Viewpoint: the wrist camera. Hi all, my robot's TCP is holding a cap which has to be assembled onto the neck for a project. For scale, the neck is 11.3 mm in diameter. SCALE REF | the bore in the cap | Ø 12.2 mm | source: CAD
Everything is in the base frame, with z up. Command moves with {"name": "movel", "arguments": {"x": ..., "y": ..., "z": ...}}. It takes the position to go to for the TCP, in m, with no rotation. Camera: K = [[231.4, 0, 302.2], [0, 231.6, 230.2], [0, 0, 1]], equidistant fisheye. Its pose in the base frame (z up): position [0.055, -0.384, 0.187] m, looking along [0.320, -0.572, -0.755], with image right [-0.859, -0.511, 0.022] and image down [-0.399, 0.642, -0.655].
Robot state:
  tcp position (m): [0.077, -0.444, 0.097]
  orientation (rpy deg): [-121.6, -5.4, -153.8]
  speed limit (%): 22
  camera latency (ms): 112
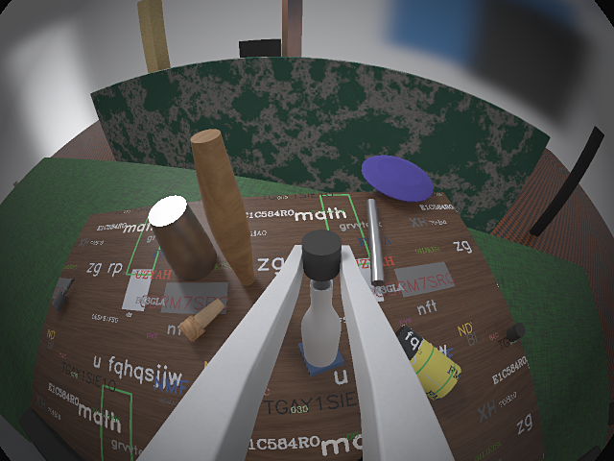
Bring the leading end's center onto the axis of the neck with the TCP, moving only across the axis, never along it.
{"name": "movel", "arguments": {"x": 0.077, "y": -0.444, "z": 0.097}}
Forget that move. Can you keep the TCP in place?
{"name": "movel", "arguments": {"x": 0.077, "y": -0.444, "z": 0.097}}
